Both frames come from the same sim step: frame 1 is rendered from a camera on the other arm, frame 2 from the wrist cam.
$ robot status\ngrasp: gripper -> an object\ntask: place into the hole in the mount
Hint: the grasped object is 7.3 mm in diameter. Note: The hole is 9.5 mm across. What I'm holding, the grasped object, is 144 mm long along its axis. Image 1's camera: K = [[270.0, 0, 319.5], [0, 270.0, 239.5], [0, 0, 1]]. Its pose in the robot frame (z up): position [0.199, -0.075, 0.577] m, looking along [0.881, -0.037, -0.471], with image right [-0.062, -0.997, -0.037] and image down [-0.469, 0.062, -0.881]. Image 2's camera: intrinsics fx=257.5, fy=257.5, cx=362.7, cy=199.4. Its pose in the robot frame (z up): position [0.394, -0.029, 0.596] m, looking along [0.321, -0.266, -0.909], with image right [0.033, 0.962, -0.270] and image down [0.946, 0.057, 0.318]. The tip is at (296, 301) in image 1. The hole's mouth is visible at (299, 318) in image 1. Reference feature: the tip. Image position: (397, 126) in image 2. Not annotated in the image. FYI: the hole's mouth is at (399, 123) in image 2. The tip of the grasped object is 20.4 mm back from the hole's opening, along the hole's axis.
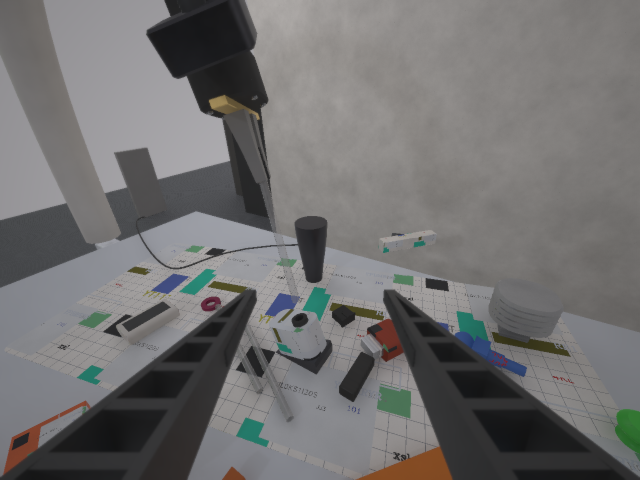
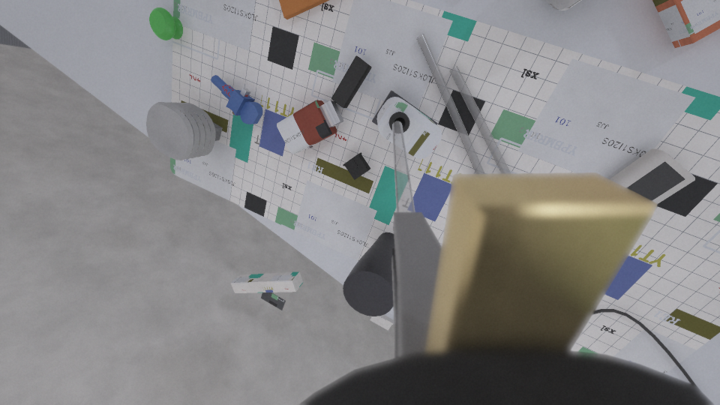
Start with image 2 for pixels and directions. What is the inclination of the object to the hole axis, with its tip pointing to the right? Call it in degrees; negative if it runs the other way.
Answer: 3
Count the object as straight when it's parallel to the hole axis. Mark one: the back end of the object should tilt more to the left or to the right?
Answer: right
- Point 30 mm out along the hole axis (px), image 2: (404, 132)
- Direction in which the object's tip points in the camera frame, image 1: [0.23, 0.95, 0.21]
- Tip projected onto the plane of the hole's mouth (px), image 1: (302, 318)
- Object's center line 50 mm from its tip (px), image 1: (283, 253)
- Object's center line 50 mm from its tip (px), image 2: (400, 155)
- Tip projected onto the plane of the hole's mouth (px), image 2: (394, 120)
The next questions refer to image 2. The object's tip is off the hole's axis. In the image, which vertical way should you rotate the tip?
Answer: Down
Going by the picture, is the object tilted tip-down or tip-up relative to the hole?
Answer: tip-up
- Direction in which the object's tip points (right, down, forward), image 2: [0.07, -0.57, 0.82]
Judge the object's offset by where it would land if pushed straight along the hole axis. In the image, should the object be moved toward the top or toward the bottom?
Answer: Bottom
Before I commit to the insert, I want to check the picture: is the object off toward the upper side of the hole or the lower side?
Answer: It's off toward the upper side in the picture.
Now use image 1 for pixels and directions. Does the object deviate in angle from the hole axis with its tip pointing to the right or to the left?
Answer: Left
